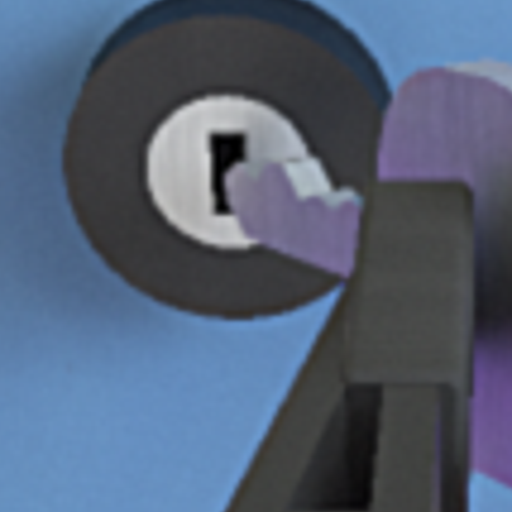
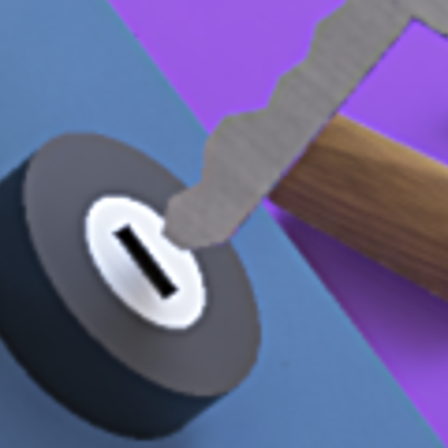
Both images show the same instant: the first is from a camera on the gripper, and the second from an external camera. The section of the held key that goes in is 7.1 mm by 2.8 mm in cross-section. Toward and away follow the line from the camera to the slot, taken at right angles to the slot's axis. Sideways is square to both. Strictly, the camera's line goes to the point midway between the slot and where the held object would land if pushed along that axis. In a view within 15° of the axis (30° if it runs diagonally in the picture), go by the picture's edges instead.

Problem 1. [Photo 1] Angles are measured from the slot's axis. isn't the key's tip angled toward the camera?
no
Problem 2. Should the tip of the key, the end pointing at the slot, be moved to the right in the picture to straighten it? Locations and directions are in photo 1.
Yes
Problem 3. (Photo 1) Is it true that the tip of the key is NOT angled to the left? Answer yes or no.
no
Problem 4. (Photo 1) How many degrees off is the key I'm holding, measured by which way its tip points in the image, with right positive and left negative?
-25°
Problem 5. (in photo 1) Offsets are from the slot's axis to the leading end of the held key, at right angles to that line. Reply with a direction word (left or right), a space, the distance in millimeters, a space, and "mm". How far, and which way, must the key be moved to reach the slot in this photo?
left 1.2 mm
